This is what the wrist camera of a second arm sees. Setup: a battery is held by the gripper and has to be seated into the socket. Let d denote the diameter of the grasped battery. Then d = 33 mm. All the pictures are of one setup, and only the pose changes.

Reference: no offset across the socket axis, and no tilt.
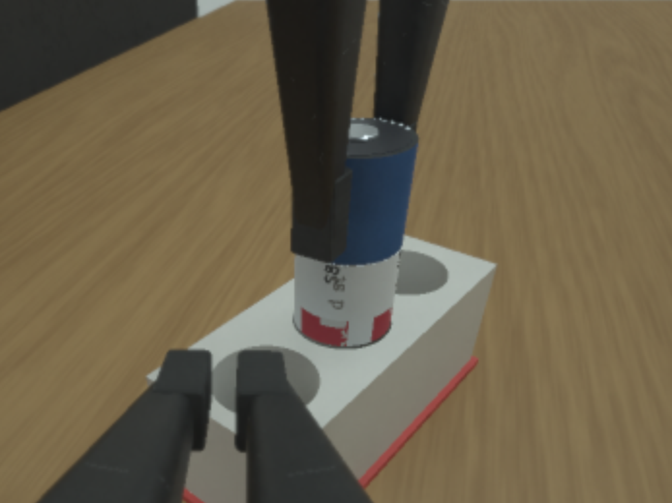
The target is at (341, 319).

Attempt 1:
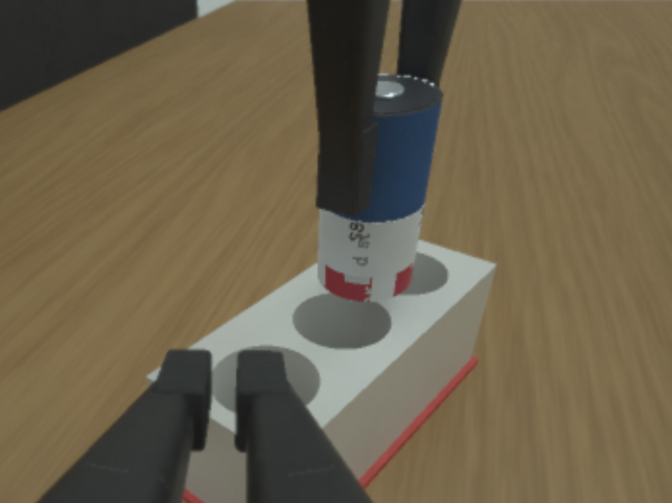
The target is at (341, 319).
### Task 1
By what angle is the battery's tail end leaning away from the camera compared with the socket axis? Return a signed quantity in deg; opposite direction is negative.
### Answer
-4
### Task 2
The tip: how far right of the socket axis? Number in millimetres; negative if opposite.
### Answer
6.2
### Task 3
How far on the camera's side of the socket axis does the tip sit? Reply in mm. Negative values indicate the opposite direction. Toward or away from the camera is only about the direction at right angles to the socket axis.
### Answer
-16.6
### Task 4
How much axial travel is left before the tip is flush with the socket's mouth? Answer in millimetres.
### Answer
8.4 mm

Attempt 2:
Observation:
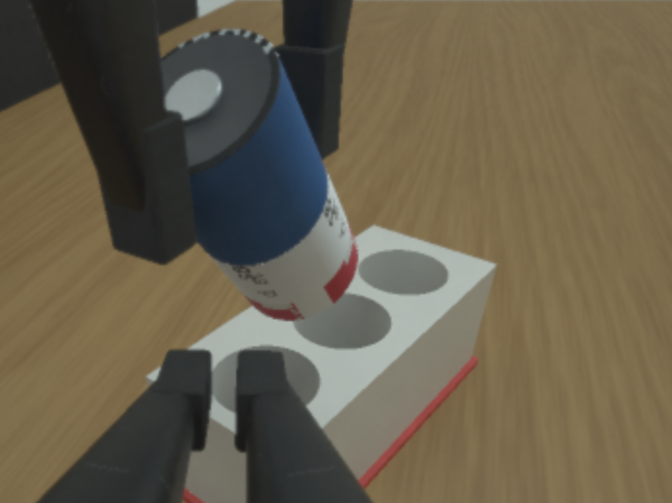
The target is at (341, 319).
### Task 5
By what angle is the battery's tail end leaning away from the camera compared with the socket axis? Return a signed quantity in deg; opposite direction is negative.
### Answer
-30
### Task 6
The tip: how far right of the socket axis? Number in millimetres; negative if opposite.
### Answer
-13.9
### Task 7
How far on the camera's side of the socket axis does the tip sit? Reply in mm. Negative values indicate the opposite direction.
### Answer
26.6
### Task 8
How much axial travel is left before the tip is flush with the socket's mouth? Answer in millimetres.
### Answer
35.6 mm

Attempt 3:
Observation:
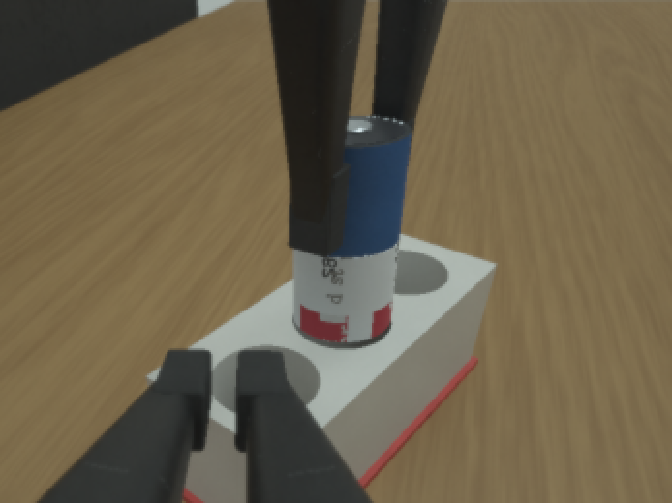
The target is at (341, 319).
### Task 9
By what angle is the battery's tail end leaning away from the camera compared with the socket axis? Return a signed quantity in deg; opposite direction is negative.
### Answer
3
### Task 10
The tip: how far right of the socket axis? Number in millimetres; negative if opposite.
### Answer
0.0
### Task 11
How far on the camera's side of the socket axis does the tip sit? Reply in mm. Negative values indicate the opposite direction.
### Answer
0.0
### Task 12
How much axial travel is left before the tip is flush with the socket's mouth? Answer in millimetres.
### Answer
1.1 mm

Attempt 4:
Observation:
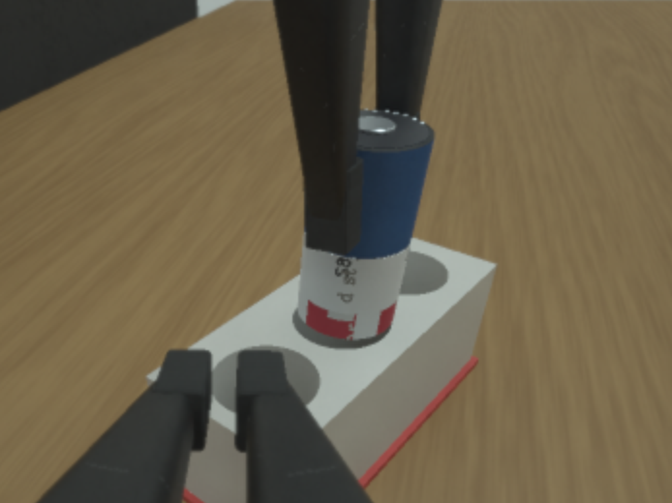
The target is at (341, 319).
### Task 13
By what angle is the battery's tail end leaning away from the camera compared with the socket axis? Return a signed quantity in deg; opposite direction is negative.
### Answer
-1
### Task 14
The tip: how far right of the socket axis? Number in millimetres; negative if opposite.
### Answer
0.9
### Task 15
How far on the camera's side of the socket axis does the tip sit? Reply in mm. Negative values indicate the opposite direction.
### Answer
-2.0
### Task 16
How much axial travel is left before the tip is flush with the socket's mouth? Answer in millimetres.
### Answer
2.3 mm
